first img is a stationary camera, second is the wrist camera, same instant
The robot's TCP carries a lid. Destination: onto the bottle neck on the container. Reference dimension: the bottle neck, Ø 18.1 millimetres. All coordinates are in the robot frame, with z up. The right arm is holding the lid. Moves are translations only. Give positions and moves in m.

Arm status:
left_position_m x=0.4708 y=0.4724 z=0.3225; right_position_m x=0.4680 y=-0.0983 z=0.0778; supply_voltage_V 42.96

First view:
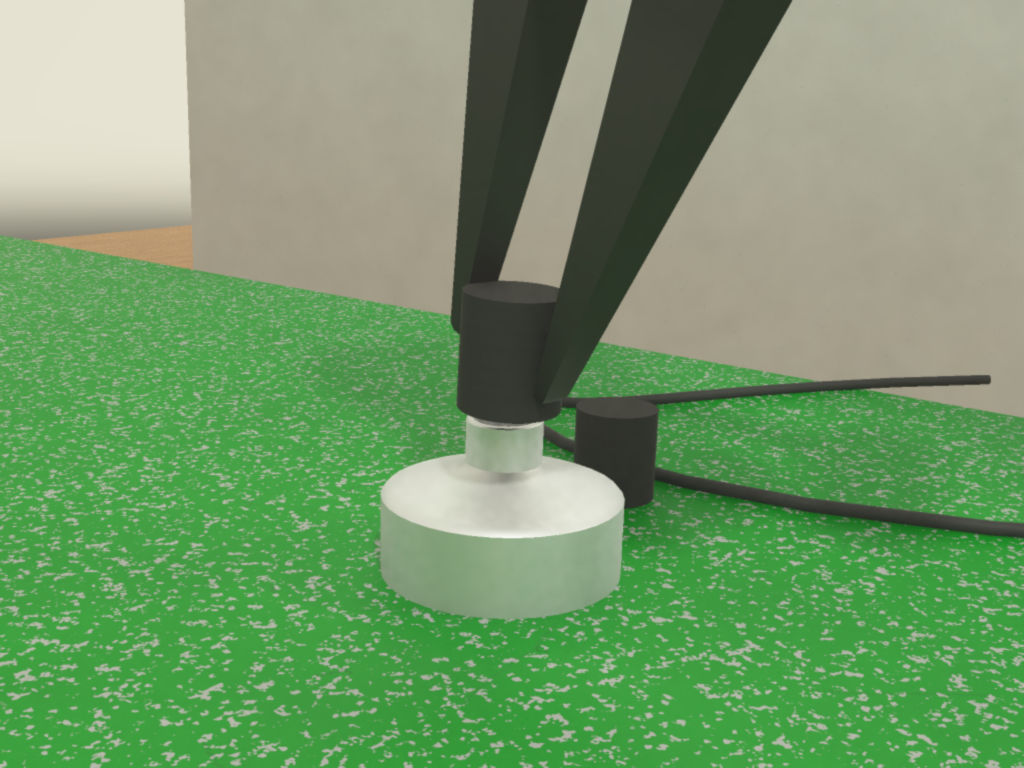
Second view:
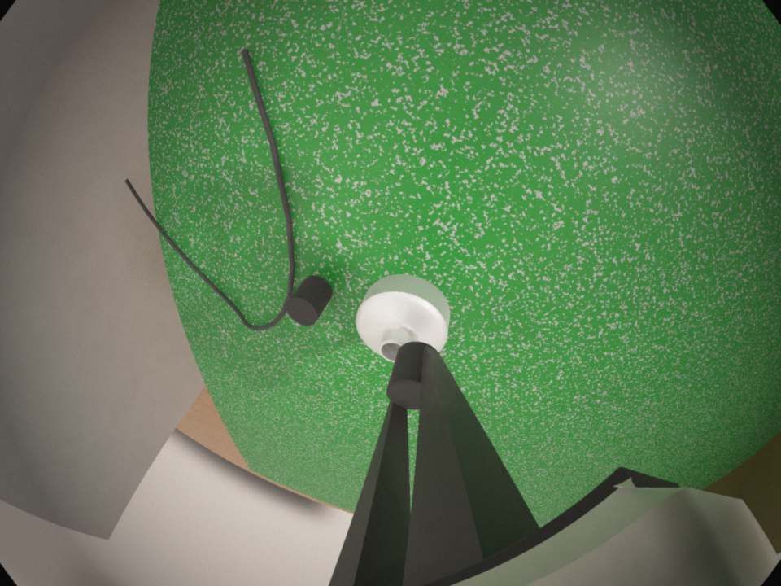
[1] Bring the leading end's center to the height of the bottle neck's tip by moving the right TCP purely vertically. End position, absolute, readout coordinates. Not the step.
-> x=0.4680 y=-0.0983 z=0.0710
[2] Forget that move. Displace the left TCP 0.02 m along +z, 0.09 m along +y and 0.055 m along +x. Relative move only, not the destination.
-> x=0.0550 y=0.0900 z=0.0200
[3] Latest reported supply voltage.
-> 42.96 V
